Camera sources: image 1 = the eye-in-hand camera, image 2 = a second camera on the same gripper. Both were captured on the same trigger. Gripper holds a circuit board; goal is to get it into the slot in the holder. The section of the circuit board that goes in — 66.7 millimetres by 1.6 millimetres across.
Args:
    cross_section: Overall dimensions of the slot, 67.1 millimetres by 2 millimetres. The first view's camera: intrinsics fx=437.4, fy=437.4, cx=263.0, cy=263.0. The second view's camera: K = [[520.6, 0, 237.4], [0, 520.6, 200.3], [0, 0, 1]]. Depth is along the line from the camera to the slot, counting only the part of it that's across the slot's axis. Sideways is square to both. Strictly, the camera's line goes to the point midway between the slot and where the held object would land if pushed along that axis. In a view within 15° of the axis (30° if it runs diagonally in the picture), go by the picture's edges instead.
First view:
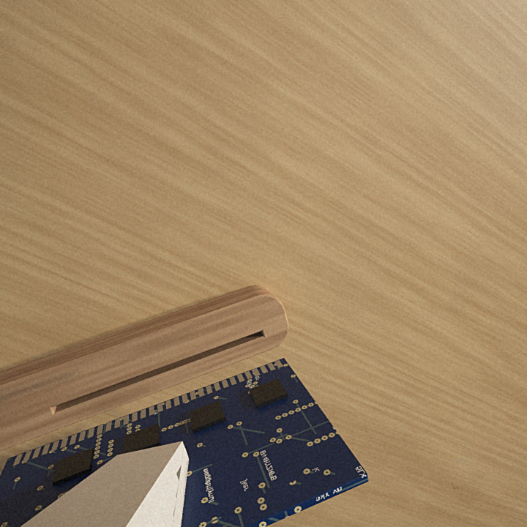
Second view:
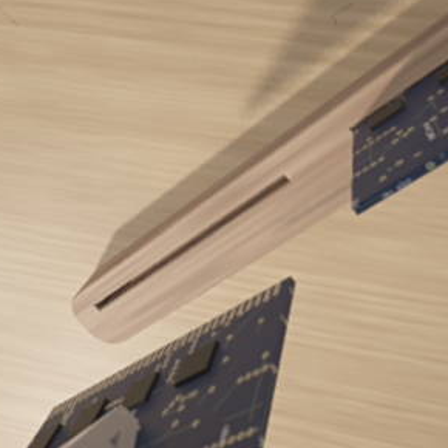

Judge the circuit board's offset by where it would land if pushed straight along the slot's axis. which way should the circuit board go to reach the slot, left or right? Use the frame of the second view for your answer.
left

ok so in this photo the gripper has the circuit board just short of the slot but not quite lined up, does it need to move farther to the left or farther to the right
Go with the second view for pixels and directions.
farther to the left

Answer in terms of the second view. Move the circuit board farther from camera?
No

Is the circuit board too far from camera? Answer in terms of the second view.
Yes
